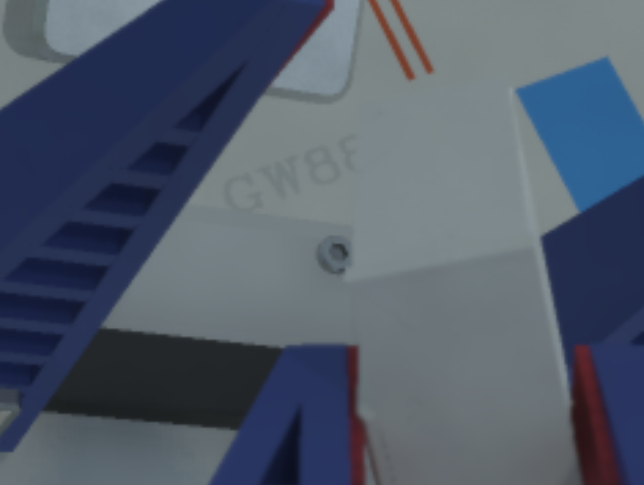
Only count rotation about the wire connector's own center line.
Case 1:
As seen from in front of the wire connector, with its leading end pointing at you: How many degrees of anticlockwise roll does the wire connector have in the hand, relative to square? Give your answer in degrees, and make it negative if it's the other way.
-13
